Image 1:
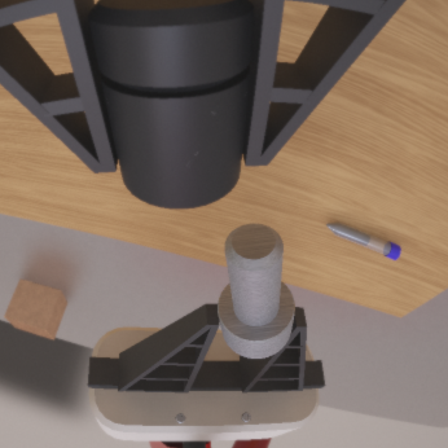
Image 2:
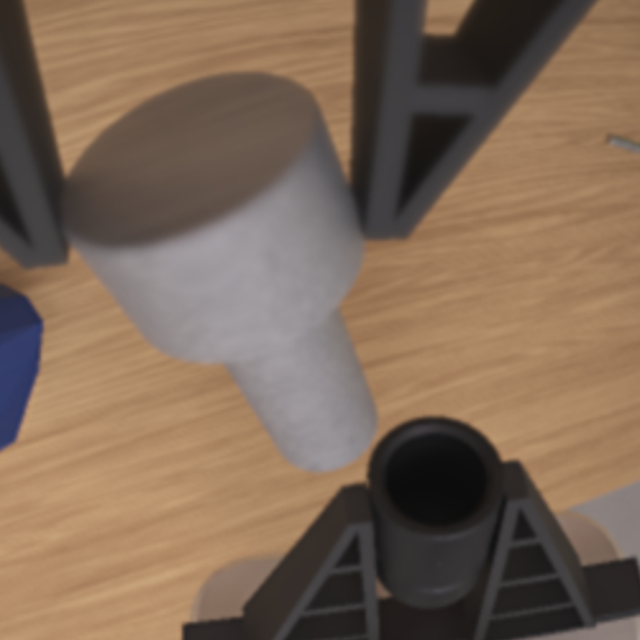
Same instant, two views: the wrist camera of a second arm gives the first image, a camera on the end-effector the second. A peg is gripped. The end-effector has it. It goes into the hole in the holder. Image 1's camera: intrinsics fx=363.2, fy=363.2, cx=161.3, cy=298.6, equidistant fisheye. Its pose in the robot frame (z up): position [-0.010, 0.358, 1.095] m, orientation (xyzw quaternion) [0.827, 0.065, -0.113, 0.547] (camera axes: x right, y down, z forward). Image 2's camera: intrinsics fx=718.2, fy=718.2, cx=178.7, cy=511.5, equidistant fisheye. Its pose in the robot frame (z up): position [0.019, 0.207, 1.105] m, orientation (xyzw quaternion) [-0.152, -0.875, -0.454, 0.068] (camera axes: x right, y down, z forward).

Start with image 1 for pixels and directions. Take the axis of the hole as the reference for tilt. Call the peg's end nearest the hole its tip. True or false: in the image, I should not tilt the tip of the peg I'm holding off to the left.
True

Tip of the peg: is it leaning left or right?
Left.

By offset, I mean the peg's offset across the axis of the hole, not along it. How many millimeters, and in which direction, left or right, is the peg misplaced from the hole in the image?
17.0 mm, right

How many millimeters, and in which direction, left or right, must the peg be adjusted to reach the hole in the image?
17.0 mm, left
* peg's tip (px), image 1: (253, 241)
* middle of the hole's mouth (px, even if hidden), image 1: (180, 167)
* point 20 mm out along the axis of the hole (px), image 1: (183, 230)
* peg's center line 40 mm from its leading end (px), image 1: (256, 314)
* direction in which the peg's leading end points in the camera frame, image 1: [-0.24, -0.48, -0.85]
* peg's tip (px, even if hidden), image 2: (328, 431)
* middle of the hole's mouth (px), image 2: (436, 473)
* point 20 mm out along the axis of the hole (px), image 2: (442, 403)
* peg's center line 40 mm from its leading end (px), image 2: (221, 223)
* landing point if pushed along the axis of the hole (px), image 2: (339, 502)
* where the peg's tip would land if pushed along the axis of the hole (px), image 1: (266, 175)
